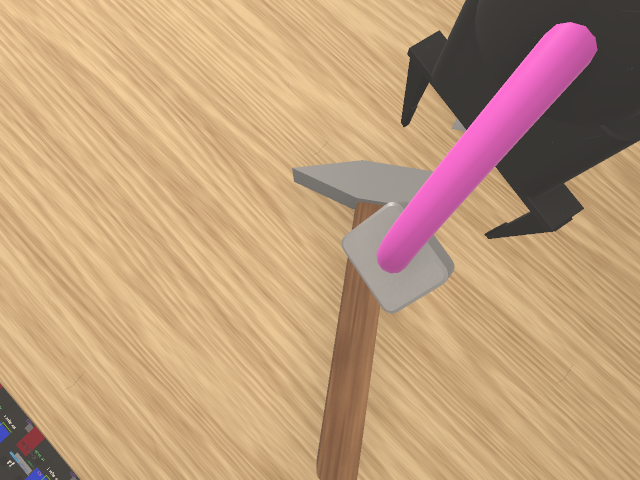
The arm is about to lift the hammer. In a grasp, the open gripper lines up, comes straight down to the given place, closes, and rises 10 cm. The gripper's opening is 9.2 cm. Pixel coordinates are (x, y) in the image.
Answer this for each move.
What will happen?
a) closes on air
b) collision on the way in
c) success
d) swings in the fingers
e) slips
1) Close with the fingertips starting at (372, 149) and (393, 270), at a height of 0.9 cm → c
